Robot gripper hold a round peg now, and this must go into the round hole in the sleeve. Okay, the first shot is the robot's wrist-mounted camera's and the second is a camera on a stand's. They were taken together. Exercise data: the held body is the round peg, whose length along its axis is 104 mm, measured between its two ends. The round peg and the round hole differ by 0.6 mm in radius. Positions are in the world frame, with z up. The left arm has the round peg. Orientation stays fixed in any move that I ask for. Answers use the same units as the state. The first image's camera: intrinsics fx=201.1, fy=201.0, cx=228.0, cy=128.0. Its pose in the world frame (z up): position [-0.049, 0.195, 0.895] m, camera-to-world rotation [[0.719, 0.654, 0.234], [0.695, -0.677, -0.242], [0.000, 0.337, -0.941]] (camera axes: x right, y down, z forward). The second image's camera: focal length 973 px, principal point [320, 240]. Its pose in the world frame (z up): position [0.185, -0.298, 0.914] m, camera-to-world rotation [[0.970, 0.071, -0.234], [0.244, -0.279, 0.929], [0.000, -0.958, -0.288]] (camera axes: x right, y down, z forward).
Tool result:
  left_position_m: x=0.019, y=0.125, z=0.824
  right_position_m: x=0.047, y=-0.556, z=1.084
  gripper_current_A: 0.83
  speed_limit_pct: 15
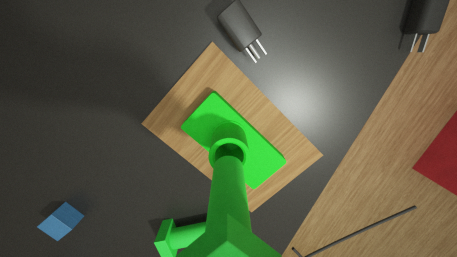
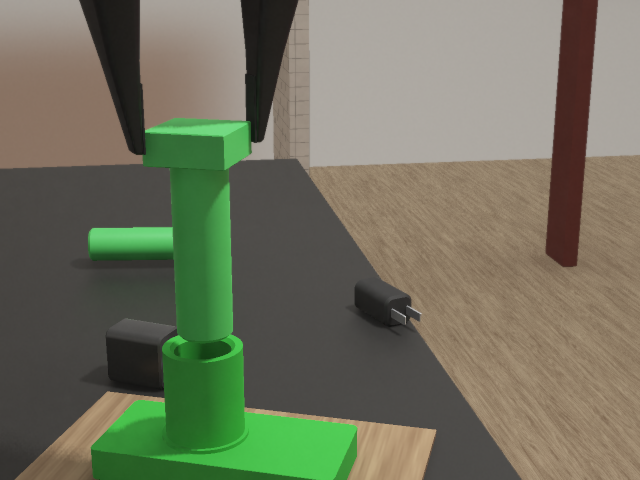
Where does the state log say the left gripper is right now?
x=0.019, y=0.125, z=0.824
